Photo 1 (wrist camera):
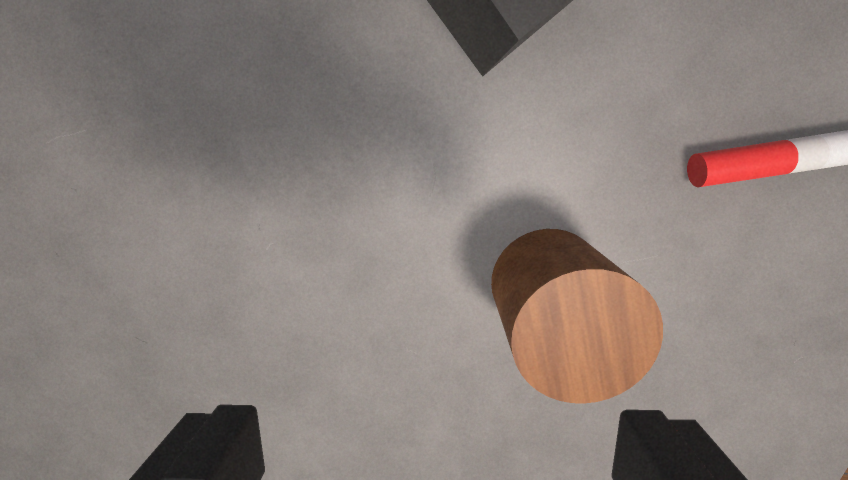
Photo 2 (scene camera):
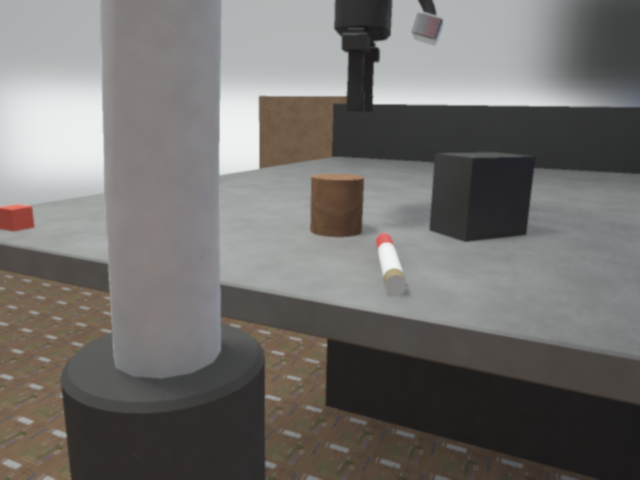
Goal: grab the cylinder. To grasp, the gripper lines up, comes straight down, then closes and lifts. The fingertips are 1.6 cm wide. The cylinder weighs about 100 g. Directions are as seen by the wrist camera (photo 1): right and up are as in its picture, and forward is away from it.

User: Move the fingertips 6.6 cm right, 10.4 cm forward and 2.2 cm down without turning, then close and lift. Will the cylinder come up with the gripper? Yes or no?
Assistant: No

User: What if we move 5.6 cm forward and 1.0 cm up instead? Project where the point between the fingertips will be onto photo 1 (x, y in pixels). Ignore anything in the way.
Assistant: (431, 337)

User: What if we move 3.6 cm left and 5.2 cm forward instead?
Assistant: (330, 368)

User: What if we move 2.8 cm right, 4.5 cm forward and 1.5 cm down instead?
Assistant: (517, 419)

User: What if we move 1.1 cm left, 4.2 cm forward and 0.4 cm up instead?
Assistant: (398, 367)
